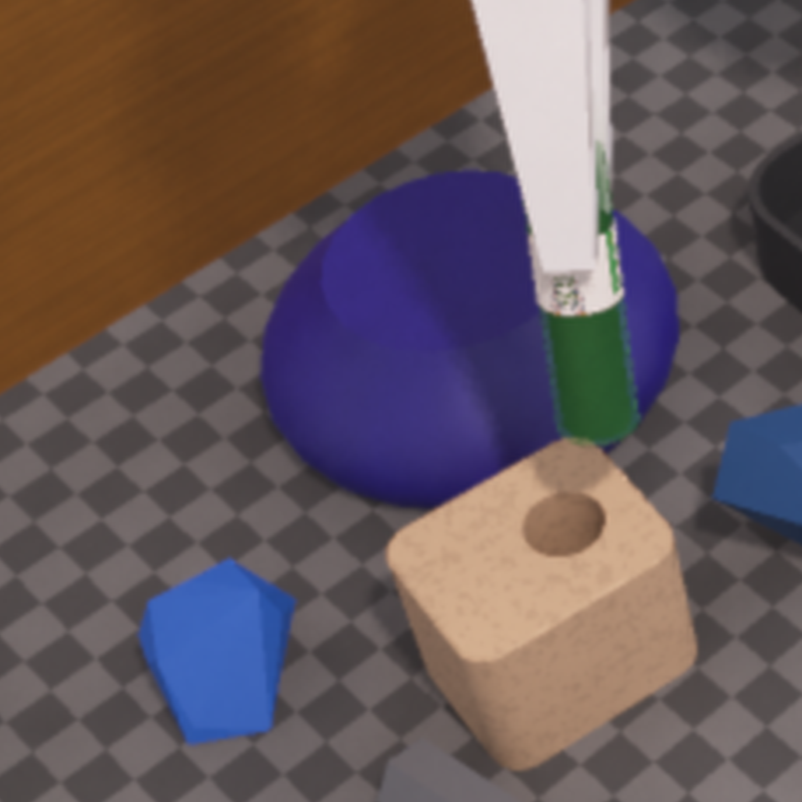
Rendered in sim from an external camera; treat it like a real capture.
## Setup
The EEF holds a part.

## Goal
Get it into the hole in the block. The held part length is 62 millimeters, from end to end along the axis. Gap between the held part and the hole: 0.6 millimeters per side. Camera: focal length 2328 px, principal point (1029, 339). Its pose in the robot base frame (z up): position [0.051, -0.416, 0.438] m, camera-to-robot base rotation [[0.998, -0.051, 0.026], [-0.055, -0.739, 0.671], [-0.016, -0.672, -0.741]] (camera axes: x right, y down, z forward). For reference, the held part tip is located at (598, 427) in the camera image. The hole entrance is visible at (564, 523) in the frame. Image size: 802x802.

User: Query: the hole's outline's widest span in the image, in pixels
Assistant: 85
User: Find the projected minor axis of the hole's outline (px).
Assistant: 64
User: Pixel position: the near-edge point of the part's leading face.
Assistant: (604, 445)
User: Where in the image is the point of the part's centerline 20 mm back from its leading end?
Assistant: (587, 342)
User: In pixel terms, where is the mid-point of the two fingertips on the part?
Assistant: (579, 244)
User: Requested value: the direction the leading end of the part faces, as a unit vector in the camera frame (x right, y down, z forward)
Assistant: [0.03, 0.87, 0.49]
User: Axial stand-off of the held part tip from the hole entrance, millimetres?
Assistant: 30.6 mm
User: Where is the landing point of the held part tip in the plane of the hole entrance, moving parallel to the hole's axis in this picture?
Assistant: (620, 519)
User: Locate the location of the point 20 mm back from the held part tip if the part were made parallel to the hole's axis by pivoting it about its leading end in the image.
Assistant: (583, 362)
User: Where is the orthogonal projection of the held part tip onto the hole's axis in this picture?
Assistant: (539, 432)
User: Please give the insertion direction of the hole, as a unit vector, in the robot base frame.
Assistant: [0.00, 0.00, -1.00]
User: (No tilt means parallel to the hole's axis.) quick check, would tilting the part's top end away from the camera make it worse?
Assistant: yes
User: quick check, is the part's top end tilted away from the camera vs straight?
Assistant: yes
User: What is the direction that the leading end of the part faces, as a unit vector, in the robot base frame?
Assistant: [-0.01, -0.32, -0.95]
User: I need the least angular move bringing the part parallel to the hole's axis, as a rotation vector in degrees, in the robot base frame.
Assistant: [18, 0, 0]
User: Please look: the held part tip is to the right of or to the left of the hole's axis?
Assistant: right
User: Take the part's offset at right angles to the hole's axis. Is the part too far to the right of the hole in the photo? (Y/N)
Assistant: Y
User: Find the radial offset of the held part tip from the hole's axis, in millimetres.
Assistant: 12.0
